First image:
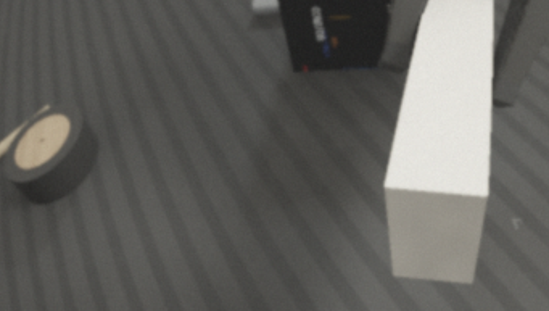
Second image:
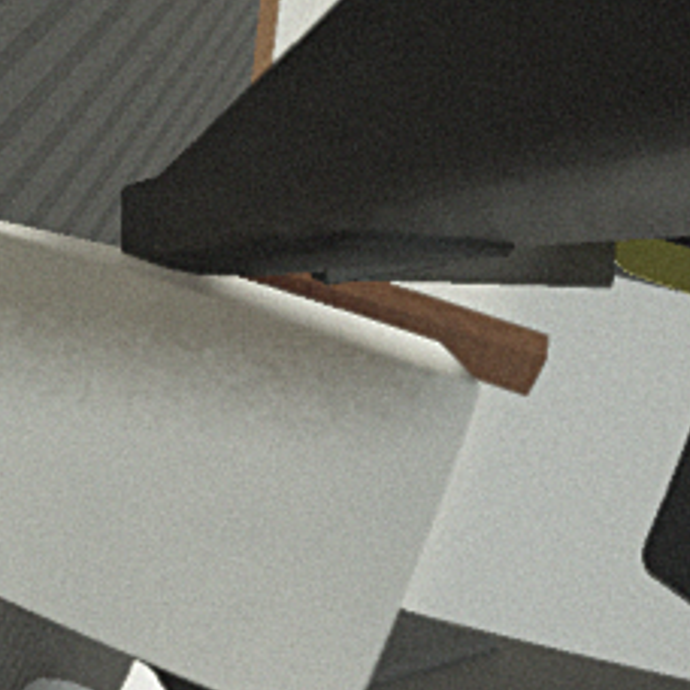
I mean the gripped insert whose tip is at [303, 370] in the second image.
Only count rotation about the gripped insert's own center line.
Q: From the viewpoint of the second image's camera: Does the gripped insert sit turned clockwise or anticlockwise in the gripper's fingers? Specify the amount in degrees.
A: 18 degrees clockwise
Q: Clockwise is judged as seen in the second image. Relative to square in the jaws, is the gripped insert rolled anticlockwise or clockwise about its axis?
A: clockwise
